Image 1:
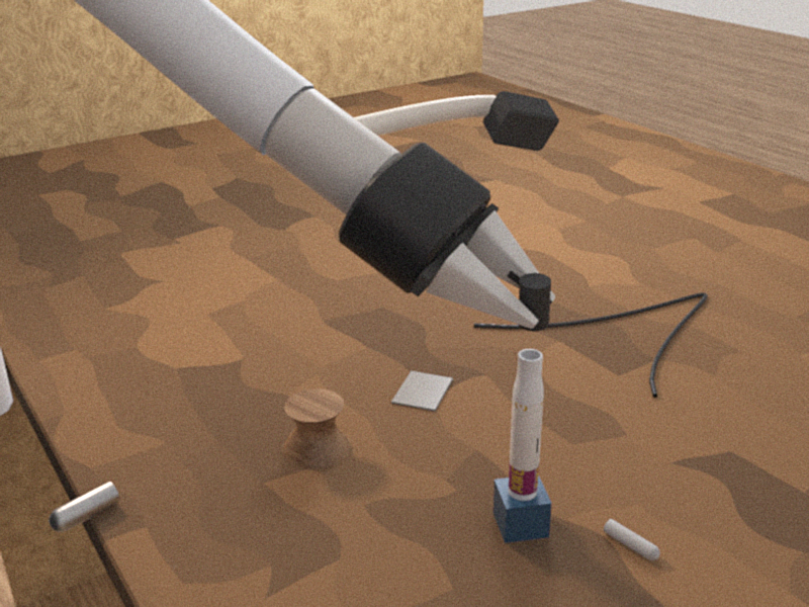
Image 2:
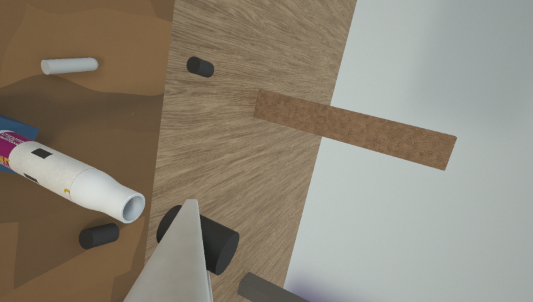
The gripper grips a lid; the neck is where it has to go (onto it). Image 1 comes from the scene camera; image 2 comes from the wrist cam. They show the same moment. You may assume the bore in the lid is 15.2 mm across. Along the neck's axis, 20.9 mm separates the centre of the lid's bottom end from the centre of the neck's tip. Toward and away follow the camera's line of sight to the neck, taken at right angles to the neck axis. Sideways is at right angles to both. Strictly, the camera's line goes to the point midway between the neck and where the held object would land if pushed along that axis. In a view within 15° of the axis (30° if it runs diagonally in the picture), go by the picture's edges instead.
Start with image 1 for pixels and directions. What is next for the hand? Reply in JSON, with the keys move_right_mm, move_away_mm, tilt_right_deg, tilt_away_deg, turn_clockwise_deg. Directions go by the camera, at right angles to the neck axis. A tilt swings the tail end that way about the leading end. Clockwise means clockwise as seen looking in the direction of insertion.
{"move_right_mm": -0.8, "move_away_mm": -0.1, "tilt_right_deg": 1, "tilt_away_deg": 4, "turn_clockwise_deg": 0}
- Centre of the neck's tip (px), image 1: (530, 354)
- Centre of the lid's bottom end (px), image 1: (533, 323)
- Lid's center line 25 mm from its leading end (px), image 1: (535, 285)
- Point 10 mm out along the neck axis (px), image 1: (531, 339)
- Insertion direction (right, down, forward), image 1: [0.01, 0.89, 0.46]
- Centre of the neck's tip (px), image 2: (133, 208)
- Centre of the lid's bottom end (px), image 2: (170, 224)
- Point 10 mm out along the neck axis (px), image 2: (150, 216)
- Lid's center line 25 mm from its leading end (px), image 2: (220, 249)
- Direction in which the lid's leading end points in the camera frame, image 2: [-0.89, -0.33, 0.31]
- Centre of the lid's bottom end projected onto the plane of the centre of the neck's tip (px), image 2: (134, 206)
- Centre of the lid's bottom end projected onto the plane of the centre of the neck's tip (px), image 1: (531, 354)
